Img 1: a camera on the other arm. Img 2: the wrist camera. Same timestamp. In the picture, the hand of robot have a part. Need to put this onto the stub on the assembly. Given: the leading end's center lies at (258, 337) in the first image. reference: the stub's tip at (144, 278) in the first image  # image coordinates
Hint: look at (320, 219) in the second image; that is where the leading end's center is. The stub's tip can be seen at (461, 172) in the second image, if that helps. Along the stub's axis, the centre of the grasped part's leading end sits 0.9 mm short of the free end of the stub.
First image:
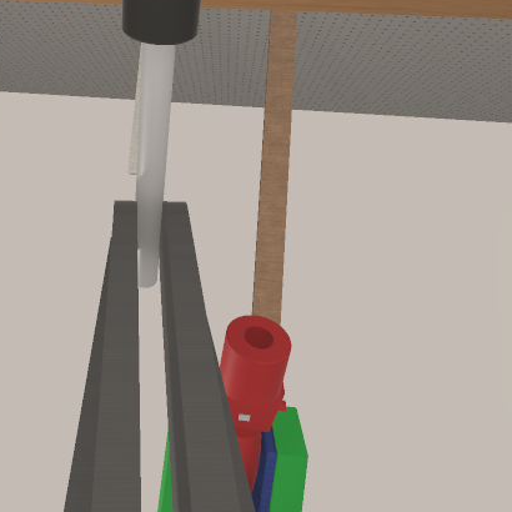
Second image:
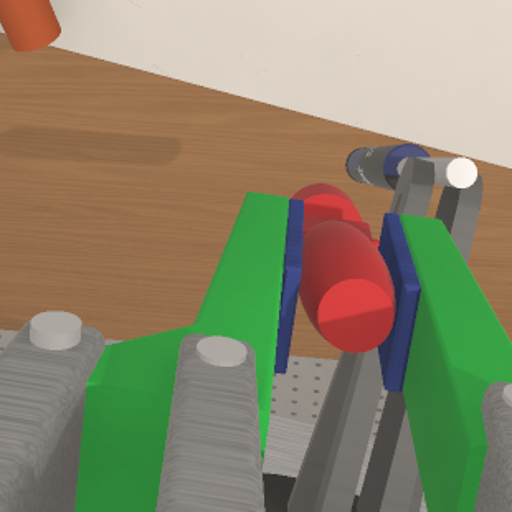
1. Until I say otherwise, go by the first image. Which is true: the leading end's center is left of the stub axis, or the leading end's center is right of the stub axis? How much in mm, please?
Right, 26.6 mm
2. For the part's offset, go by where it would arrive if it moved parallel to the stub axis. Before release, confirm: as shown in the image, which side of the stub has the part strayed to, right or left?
Right
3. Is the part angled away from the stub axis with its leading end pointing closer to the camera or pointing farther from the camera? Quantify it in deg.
Farther, 7°
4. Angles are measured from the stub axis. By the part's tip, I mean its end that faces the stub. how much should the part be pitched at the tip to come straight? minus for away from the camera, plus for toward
+7°
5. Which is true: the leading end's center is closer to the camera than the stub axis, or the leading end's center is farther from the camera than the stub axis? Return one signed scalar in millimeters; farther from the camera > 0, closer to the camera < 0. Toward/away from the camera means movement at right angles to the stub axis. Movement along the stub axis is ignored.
-10.2
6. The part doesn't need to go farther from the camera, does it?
Yes, it does.
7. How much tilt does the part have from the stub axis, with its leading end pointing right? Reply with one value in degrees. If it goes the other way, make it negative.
1
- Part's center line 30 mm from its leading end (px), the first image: (237, 434)
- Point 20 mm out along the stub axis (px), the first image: (141, 336)
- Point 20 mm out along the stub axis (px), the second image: (489, 175)
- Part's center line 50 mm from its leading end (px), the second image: (347, 292)
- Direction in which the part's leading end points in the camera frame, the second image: [0.02, -0.08, 1.00]
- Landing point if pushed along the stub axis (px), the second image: (319, 218)
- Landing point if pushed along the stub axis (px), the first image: (259, 334)
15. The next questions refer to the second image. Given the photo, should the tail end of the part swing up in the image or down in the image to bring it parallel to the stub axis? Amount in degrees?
Up, 7°
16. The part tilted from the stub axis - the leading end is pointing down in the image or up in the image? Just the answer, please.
Up
